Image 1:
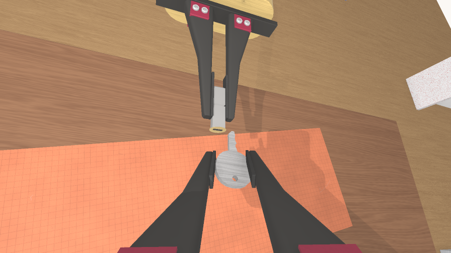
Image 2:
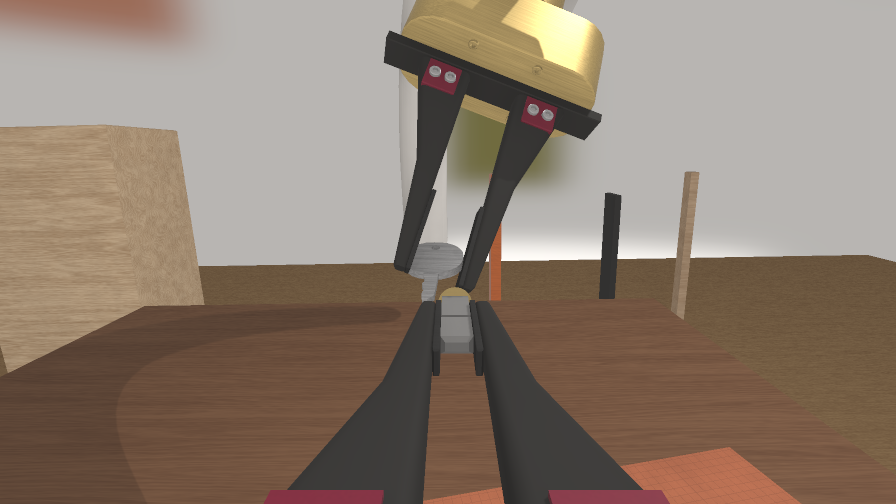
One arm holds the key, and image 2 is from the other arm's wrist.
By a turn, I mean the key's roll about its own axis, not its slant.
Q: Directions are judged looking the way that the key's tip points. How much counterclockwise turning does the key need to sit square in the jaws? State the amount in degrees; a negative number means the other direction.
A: 20
